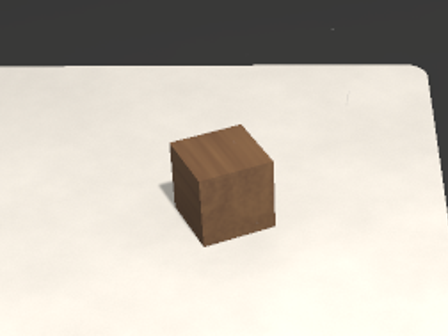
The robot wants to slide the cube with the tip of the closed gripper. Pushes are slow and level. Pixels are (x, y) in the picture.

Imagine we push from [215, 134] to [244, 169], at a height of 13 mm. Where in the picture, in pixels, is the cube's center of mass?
[222, 184]

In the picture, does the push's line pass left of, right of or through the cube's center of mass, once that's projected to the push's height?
Right of it

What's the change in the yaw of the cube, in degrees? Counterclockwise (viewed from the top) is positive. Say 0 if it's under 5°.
-13
